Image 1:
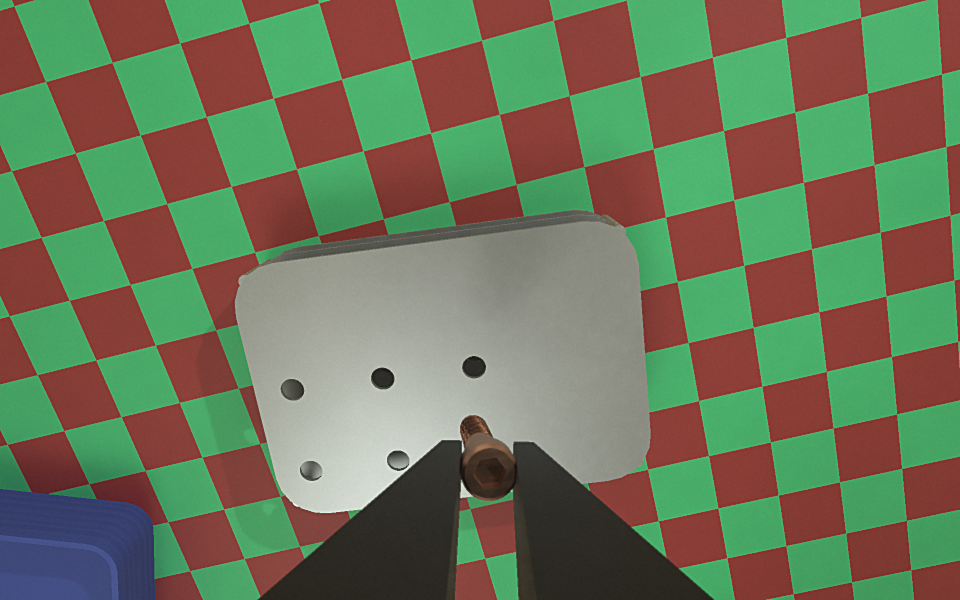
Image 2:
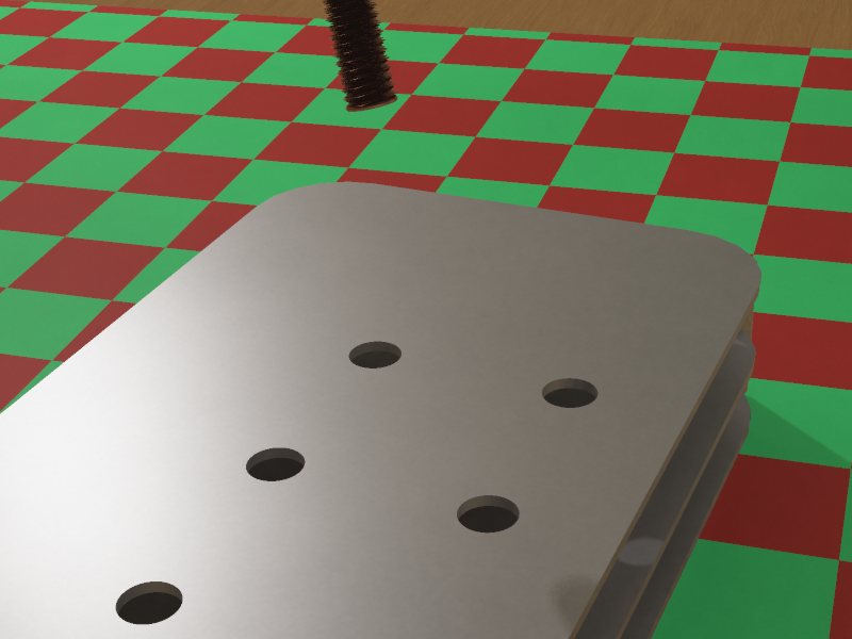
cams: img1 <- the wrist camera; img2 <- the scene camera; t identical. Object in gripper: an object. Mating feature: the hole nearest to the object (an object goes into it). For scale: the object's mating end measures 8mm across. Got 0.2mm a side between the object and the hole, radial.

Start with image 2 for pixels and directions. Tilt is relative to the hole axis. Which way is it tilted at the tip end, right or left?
right
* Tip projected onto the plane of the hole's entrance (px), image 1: (475, 372)
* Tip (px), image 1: (473, 428)
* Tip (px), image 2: (372, 105)
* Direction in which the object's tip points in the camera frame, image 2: [0.21, 0.94, 0.28]
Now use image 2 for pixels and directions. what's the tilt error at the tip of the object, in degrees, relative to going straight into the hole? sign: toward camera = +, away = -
+13°
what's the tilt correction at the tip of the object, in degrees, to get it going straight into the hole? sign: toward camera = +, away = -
-13°
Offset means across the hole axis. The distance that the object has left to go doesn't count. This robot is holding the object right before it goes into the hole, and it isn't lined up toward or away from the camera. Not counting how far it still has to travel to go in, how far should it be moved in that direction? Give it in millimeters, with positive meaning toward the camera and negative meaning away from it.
-0.8 mm
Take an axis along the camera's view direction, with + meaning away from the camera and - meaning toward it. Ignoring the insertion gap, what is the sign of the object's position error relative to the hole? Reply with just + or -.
-
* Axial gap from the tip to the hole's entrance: 42.1 mm
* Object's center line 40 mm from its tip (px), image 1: (487, 465)
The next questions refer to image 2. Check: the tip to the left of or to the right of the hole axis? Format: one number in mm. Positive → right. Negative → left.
1.9
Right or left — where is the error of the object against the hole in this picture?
Right
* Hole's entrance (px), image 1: (474, 367)
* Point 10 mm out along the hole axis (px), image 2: (371, 299)
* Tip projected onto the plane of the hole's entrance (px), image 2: (387, 356)
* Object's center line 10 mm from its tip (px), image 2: (356, 36)
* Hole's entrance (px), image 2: (375, 354)
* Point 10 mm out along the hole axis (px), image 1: (473, 378)
